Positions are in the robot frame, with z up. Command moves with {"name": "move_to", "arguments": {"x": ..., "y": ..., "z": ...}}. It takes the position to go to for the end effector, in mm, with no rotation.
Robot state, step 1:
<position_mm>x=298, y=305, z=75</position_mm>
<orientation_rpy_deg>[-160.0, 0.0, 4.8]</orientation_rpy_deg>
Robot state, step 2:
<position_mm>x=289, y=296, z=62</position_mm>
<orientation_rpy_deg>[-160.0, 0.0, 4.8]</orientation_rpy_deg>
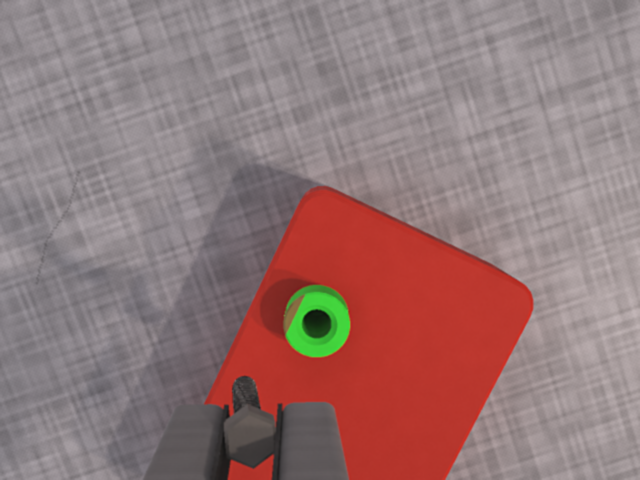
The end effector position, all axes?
x=289, y=296, z=62
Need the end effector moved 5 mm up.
{"name": "move_to", "arguments": {"x": 289, "y": 296, "z": 67}}
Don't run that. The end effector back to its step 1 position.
{"name": "move_to", "arguments": {"x": 298, "y": 305, "z": 75}}
